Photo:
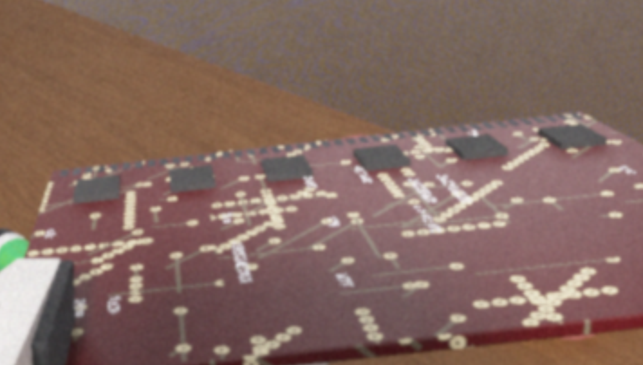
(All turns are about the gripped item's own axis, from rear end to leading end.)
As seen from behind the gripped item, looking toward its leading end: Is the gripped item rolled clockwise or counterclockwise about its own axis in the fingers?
counterclockwise

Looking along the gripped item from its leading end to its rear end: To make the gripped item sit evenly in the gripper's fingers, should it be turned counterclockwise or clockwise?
counterclockwise

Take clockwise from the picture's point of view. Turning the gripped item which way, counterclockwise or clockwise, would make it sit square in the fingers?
clockwise
